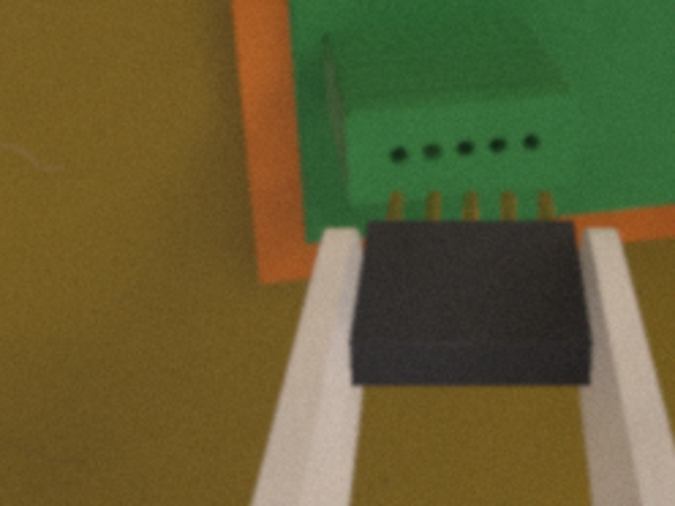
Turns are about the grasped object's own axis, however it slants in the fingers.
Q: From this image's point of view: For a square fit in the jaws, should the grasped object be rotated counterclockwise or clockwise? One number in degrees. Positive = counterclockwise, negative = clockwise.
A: 0.0
